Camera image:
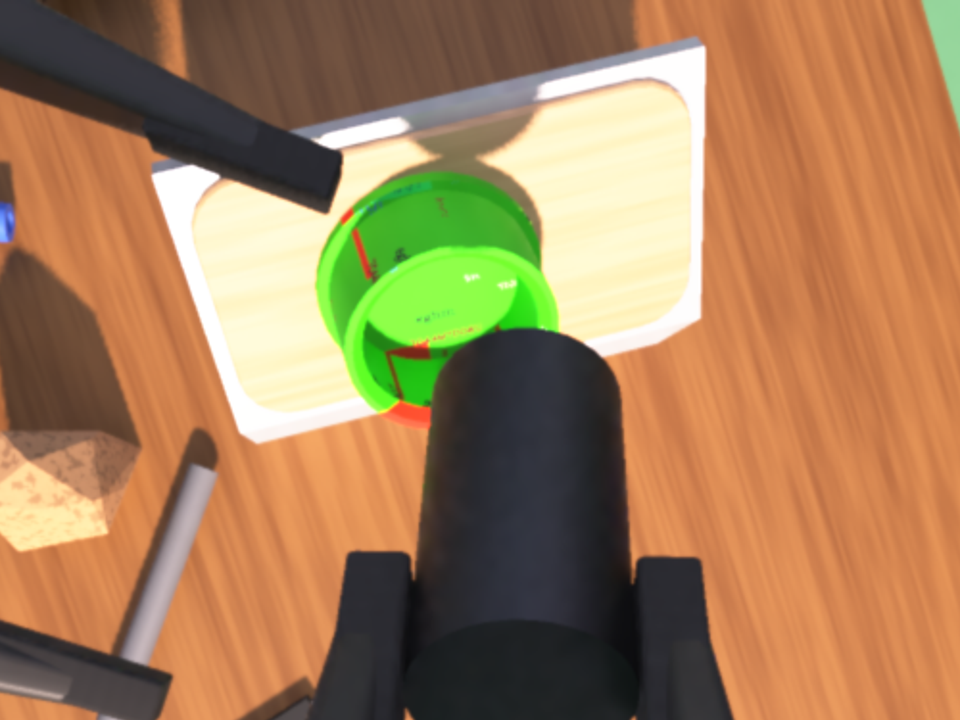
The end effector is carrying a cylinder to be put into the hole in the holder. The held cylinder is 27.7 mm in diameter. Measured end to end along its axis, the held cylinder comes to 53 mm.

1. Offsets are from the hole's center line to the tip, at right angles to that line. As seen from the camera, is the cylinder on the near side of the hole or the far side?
near
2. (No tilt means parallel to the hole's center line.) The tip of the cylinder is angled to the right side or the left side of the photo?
It is angled to the right side.
